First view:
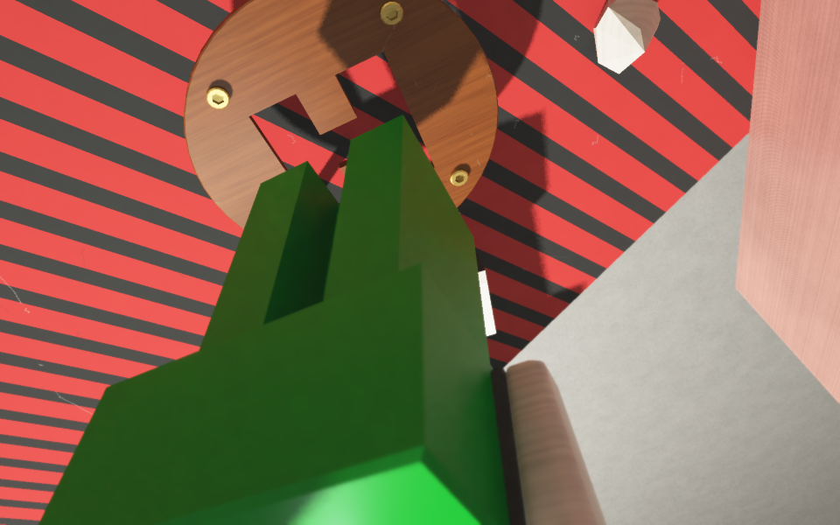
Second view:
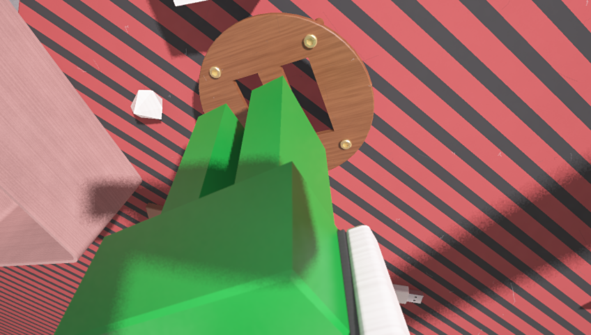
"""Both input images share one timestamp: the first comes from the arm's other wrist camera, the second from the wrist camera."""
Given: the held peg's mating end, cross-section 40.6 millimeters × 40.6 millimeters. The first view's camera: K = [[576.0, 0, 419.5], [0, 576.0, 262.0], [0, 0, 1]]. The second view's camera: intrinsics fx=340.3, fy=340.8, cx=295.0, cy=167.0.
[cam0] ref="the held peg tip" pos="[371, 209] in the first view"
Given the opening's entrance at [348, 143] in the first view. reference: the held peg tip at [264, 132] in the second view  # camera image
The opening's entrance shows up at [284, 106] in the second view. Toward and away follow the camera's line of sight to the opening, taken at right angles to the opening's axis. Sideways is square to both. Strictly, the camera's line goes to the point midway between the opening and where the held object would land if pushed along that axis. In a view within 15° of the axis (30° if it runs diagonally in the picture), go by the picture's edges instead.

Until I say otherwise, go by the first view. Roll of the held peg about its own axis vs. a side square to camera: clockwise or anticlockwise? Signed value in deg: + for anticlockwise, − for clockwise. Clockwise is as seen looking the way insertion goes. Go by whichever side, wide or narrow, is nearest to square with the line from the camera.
+35

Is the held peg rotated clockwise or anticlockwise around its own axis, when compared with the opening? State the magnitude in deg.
6° anticlockwise

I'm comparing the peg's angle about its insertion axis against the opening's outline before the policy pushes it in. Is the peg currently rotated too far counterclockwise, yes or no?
Yes.

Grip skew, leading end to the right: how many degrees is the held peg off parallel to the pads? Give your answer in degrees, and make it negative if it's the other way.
0

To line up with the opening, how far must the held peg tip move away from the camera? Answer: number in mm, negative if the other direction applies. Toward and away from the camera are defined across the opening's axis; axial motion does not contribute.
-3.3

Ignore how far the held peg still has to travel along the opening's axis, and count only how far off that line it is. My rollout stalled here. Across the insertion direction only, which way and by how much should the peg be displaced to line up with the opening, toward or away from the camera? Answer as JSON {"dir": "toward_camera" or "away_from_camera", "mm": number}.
{"dir": "toward_camera", "mm": 3.3}
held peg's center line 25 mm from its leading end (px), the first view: [365, 271]
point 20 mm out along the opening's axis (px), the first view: [357, 180]
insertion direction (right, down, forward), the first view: [-0.21, -0.65, 0.73]
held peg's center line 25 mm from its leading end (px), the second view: [260, 169]
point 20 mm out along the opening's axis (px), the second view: [274, 127]
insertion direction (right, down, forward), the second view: [0.19, -0.62, 0.76]
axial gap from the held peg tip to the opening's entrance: 29.6 mm
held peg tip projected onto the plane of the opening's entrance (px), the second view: [279, 100]
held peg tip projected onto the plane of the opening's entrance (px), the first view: [356, 151]
